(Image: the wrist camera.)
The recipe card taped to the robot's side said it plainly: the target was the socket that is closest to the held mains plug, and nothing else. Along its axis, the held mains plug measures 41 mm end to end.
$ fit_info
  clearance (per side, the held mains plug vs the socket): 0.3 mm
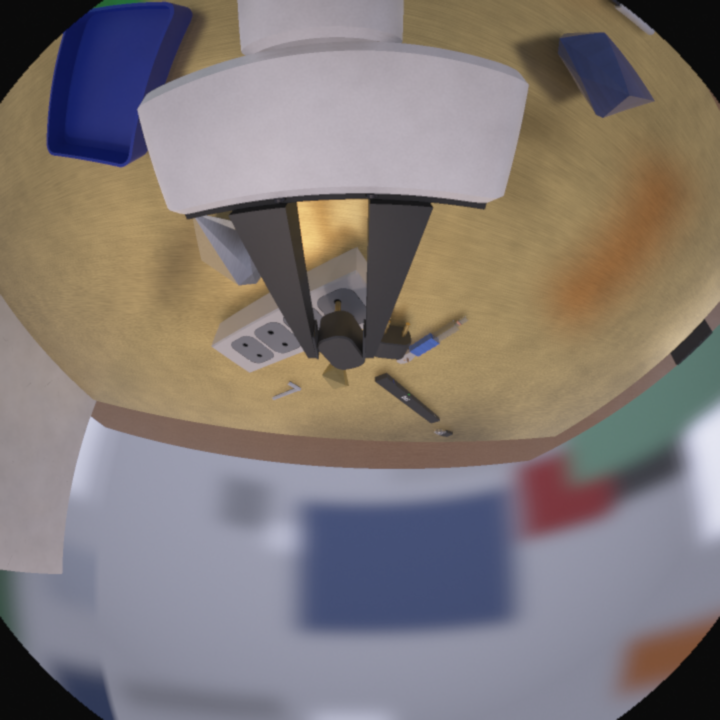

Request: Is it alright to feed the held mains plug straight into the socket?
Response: No. Twist the held mains plug 5 degrees counterclockwise, as seen from its tail end. Then push it straight in.

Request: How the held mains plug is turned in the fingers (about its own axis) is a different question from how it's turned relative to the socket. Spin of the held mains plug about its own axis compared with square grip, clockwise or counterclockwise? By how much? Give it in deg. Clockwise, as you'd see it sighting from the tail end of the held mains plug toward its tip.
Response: 24 degrees counterclockwise

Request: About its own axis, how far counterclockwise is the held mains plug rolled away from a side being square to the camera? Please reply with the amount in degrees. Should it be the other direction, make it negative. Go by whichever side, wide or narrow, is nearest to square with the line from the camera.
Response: 28
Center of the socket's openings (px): (344, 309)
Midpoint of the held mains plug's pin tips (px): (344, 311)
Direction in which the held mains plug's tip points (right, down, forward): [0.00, -0.82, 0.57]
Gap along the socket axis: 1.8 mm
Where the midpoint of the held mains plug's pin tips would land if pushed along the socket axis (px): (344, 309)
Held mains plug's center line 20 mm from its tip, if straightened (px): (343, 331)
